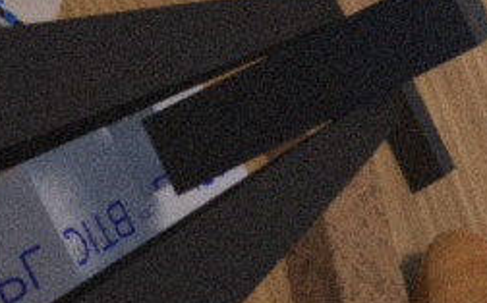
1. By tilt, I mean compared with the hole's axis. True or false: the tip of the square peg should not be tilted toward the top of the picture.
True
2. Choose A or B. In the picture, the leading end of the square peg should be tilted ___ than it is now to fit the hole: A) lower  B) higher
A
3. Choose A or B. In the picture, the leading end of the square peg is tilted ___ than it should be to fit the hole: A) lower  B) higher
B
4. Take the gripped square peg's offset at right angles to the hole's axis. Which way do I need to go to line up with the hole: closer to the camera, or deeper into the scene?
Deeper into the scene.
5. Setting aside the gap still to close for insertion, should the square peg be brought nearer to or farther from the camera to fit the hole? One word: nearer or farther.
farther
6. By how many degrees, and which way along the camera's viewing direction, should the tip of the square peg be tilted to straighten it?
2° away from the camera
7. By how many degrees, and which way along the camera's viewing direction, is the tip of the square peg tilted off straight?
2° toward the camera
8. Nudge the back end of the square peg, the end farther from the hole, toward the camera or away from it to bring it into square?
Toward the camera
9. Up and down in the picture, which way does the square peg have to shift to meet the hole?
Up
